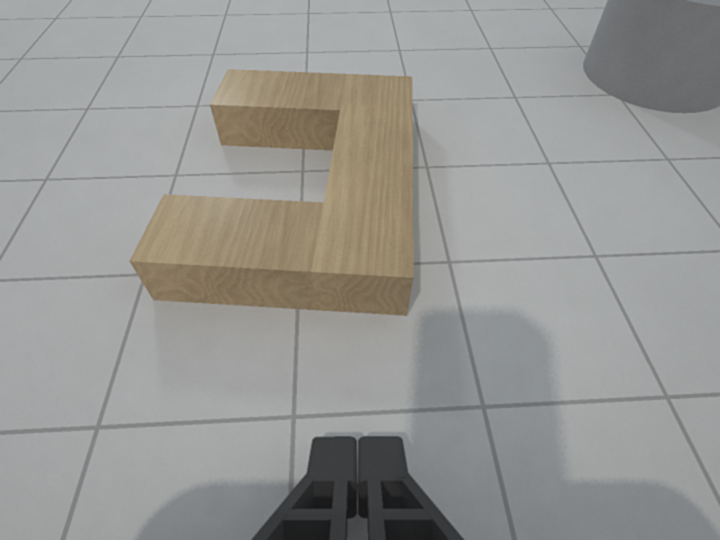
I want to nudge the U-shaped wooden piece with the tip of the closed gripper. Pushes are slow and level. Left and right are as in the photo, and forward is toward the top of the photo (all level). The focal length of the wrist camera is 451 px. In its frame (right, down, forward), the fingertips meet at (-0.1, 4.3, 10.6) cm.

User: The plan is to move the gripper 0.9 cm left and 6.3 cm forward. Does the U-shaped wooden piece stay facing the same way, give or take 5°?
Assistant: Yes

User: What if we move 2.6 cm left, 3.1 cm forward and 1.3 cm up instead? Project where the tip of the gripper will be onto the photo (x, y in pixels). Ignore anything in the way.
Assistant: (257, 313)

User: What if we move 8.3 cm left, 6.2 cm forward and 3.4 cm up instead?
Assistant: (41, 166)

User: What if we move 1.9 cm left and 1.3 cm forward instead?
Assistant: (284, 401)
